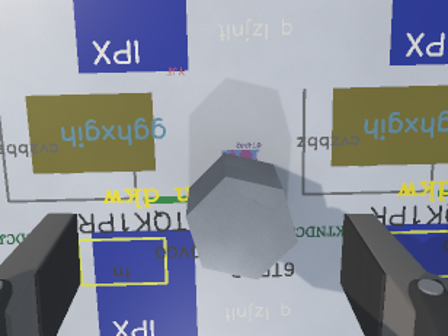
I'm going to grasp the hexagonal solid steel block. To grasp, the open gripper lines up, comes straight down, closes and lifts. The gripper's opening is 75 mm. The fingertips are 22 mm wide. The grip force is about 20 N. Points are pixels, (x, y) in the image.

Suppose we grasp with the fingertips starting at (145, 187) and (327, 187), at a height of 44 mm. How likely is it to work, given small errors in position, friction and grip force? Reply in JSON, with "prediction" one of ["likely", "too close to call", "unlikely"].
{"prediction": "unlikely"}
